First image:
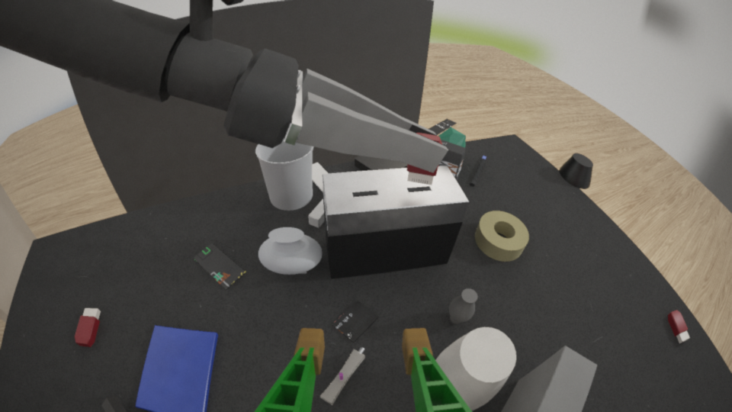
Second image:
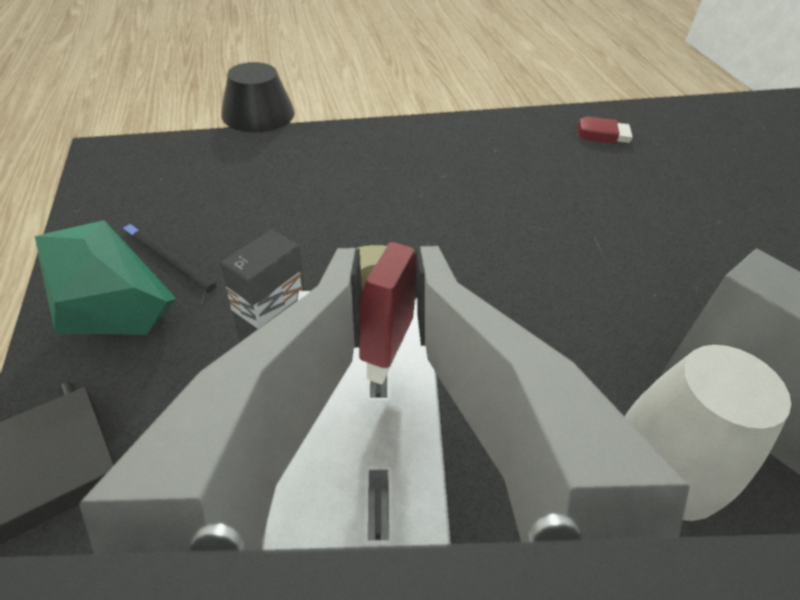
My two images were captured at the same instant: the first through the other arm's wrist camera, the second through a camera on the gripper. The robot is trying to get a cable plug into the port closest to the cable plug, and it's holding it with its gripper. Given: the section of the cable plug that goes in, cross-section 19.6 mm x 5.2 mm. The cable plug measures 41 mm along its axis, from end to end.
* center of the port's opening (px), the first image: [419, 189]
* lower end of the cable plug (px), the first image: [419, 181]
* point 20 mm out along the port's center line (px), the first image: [423, 169]
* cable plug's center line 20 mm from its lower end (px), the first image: [423, 160]
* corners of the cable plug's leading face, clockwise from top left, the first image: [407, 177], [432, 181], [431, 185], [407, 181]
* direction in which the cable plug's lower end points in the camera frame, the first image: [-0.04, 0.74, 0.67]
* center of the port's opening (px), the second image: [378, 372]
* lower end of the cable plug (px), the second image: [386, 358]
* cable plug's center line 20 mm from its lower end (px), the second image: [388, 316]
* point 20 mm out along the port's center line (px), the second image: [380, 333]
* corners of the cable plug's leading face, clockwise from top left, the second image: [389, 334], [404, 339], [382, 385], [366, 379]
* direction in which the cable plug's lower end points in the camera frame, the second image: [-0.05, 0.69, 0.73]
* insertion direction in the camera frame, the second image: [-0.05, 0.69, 0.73]
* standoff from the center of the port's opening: 9.9 mm
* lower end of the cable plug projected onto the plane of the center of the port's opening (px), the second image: [385, 377]
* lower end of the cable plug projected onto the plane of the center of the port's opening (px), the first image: [417, 191]
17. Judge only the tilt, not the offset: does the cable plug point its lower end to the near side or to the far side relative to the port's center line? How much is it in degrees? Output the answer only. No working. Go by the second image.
0°
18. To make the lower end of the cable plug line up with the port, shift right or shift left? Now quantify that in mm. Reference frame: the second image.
2.2 mm left
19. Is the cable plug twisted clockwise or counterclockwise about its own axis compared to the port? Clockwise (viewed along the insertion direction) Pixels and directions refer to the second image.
clockwise
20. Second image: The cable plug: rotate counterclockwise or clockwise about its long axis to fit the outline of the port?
counterclockwise
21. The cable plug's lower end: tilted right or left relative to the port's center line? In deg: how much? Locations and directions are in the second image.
0°
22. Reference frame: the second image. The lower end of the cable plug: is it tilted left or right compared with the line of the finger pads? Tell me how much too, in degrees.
3° left
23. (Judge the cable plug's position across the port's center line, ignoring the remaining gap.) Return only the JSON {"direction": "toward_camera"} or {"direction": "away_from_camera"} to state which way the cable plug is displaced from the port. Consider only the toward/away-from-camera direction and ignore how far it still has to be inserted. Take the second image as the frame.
{"direction": "toward_camera"}
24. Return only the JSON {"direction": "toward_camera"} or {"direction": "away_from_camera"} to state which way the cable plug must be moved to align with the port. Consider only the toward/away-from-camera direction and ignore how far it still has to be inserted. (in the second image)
{"direction": "away_from_camera"}
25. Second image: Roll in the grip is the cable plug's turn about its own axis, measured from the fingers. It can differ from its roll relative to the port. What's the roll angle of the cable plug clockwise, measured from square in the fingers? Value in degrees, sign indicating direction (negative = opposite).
+22
